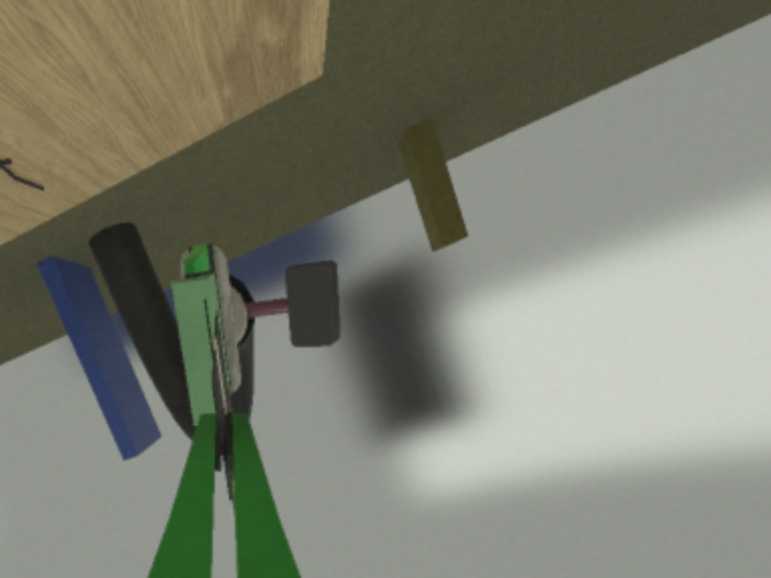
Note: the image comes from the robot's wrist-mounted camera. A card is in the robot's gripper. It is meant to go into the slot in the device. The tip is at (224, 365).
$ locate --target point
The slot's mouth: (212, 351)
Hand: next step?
Swing the card's tail end 9 degrees up in the image, pivoting on its tip. Move the card 6.5 mm left and 3.0 mm up in the image. Then slide it straight in.
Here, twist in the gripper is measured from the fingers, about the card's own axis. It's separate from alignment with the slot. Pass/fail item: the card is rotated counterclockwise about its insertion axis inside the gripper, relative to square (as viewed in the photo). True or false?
True
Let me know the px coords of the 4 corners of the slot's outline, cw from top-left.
(204, 300), (206, 300), (220, 399), (217, 399)
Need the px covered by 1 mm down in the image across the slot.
1.9
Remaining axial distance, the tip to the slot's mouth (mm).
Hard to tell when looking along the axis: roughly 12 to 38 mm. A look from the side would settle it.
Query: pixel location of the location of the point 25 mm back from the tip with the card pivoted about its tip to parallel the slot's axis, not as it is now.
(223, 377)
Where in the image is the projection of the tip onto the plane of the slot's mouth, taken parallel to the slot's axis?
(224, 357)
